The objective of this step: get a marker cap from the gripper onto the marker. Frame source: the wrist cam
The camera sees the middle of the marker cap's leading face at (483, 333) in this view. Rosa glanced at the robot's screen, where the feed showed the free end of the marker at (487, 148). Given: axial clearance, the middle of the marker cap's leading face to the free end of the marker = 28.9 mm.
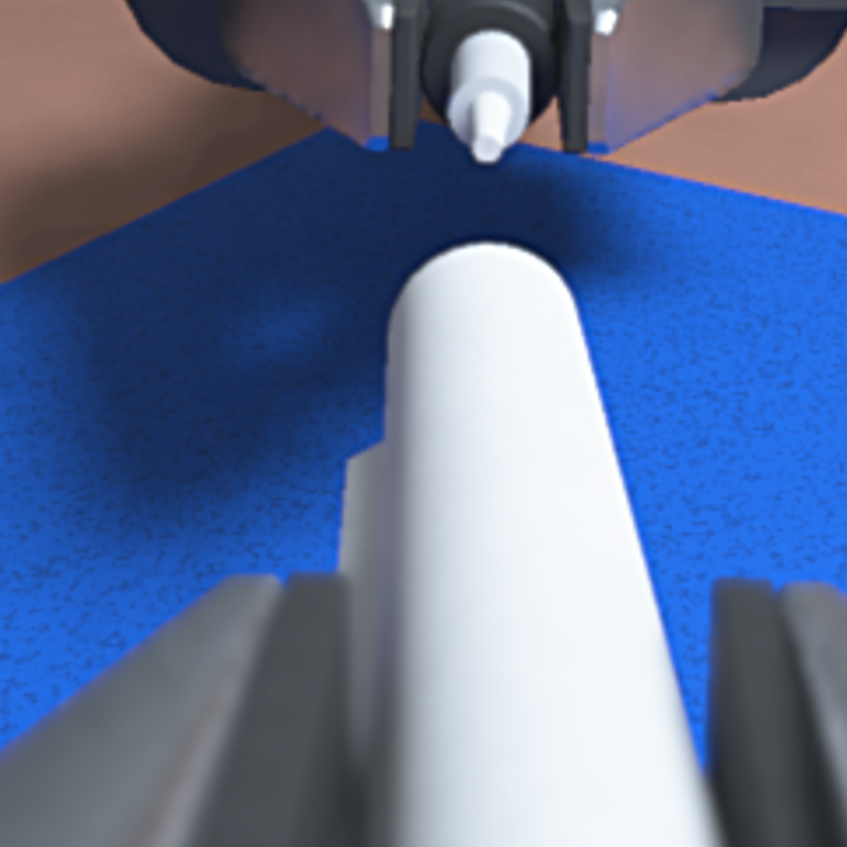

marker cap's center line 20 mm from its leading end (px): (502, 503)
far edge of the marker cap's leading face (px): (480, 422)
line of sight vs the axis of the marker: 19°
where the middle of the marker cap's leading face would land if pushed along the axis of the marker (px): (488, 178)
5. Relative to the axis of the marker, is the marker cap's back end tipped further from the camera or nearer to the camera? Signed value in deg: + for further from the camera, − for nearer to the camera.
-2
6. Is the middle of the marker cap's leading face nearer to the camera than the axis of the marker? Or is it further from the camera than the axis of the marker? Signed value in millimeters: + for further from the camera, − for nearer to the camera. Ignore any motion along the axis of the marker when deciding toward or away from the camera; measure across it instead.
3
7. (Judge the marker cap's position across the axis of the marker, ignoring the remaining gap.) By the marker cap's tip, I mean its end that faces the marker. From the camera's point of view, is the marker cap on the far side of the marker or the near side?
The far side
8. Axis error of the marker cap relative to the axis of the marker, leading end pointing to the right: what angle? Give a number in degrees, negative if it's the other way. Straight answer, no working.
-4
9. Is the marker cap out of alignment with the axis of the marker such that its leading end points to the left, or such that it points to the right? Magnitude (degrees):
4° left
